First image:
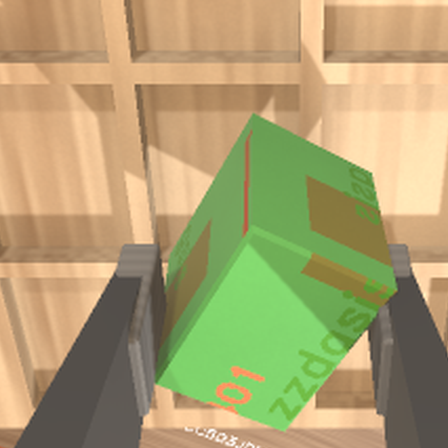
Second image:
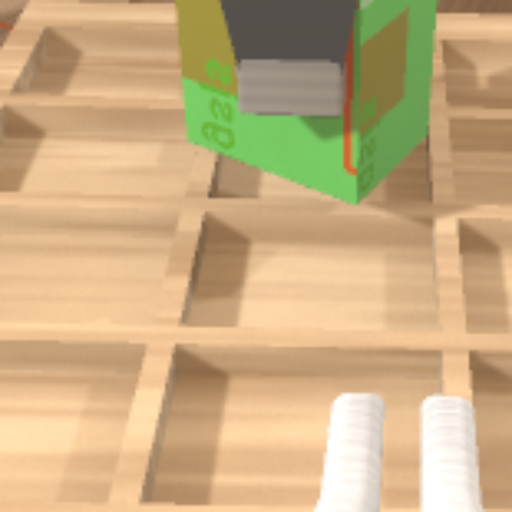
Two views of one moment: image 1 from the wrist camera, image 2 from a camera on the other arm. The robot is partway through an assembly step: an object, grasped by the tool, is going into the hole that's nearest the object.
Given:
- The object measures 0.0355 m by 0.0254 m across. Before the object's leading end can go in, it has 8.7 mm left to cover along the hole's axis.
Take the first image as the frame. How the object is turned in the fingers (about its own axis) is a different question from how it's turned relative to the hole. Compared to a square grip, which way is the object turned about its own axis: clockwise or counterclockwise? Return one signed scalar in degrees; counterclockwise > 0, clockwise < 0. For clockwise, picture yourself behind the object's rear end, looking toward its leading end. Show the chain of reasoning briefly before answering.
Across its leading end, its midline runs from (212, 187) to (320, 237)
Square in the fingers, that would run from (206, 214) to (328, 212)
So it's rolled about 30° clockwise
Answer: -30
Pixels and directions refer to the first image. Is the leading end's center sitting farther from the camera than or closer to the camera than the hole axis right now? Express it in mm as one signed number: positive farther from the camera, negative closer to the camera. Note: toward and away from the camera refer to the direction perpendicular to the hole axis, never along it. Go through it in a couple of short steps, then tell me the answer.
The first image: leading end at (267, 213), hole at (222, 179)
The second image: leading end at (309, 141), hole at (324, 154)
Let g be the gap along the axis, d the offset away from the first image's camera, and s the offset to the right in the first image
s ≈ 9.4 mm
In the first image it looks 5.2 mm out along the axis: 0.51 g + 0.86 d - 0.05 s = 5.2
In the second image it looks 2.4 mm out along the axis: 0.84 g + 0.08 d - 0.54 s = 2.4
Solving: g = 8.8 mm, d = 1.4 mm
Answer: 1.4
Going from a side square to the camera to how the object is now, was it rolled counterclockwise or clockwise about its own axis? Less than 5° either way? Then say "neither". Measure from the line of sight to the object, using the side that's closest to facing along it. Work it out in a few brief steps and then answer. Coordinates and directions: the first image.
Across its leading end, its midline runs from (212, 187) to (320, 237)
Square to the camera, that would run from (206, 214) to (328, 212)
So it's rolled about 30° clockwise
Answer: clockwise
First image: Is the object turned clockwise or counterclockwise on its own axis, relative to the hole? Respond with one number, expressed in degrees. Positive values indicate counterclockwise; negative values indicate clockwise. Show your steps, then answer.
Across its leading end, its midline runs from (212, 187) to (320, 237)
Matched to the hole, that would run from (206, 214) to (328, 212)
So it's rolled about 30° clockwise
Answer: -30
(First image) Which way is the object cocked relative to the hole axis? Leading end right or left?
left
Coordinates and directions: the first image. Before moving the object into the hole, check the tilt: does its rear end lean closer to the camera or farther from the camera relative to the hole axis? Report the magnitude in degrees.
0°
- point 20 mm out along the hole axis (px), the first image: (215, 235)
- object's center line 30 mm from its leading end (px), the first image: (269, 309)
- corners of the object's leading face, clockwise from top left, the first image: (254, 116), (366, 172), (278, 296), (174, 252)
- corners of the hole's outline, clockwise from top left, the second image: (227, 110), (428, 116), (433, 203), (207, 197)
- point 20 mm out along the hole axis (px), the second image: (324, 62)
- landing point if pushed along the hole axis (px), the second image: (309, 180)
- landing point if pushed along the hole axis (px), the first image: (268, 190)
